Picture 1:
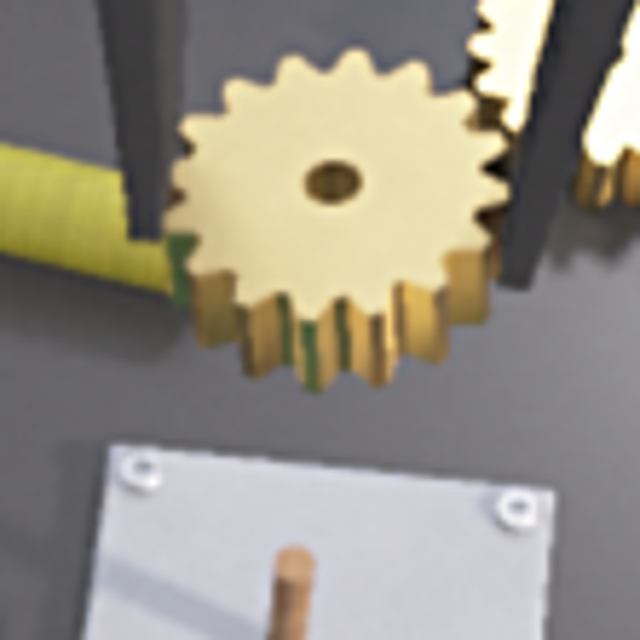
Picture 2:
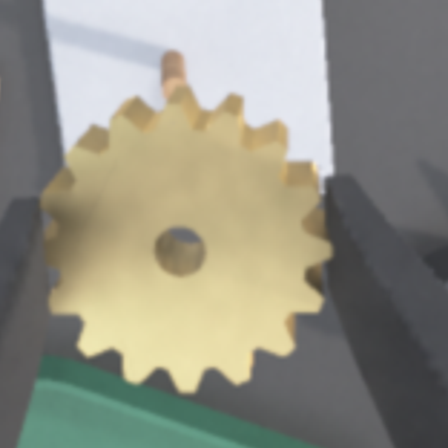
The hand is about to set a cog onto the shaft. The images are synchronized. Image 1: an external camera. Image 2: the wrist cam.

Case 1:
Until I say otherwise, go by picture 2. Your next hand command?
Swing the cog's rear end 7.1 deg to the right and 4.7 deg away from the viewer, pivoting on its leading end. Shift the cog 1 mm to the left. Then push it straight on.
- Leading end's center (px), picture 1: (337, 259)
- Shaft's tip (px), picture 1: (295, 563)
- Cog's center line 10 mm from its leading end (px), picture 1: (334, 208)
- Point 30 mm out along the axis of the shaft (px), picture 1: (307, 458)
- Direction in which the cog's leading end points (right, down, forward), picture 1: [0.13, 0.50, 0.86]
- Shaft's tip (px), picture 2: (174, 90)
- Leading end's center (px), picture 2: (189, 220)
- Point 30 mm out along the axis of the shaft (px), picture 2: (177, 129)
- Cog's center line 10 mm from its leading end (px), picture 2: (183, 240)
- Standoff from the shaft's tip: 80 mm
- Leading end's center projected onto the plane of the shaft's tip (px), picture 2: (178, 90)
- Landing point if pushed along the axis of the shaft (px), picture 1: (301, 564)
